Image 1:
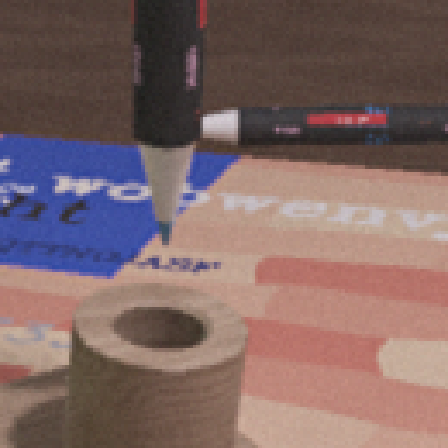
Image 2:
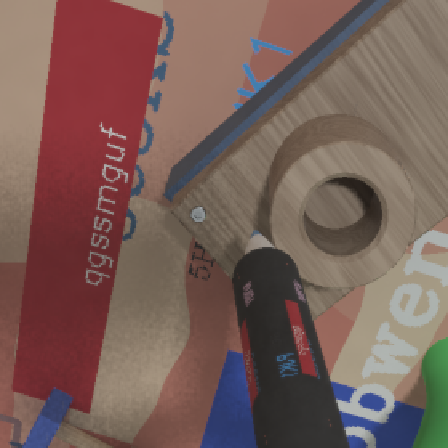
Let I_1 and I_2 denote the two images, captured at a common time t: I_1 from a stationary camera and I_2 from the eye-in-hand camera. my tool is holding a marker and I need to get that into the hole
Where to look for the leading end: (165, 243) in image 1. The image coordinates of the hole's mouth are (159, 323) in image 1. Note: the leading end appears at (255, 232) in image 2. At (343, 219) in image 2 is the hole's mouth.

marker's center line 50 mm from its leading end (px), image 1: (168, 22)
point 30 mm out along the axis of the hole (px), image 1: (172, 186)
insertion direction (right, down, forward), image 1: [-0.02, 0.90, 0.44]
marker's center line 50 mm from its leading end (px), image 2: (277, 333)
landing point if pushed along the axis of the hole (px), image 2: (255, 223)
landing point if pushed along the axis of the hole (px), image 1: (162, 274)

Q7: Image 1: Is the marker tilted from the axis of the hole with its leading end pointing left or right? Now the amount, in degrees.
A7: right, 4 degrees

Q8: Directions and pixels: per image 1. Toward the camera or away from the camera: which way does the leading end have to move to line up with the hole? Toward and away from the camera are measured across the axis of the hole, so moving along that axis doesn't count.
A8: toward

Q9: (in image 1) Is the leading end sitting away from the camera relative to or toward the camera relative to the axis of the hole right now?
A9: away

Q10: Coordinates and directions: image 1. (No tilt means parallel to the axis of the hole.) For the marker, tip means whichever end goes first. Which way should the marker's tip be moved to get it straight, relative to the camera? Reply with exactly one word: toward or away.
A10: toward
